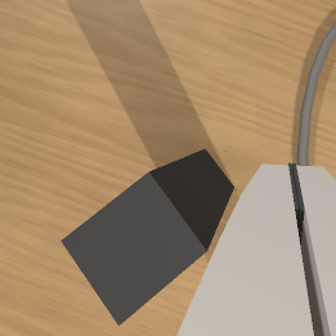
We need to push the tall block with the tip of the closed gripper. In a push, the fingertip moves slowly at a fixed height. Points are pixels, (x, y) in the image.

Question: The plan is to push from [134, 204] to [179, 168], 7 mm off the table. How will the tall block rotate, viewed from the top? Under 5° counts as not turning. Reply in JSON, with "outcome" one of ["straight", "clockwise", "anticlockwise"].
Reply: {"outcome": "clockwise"}
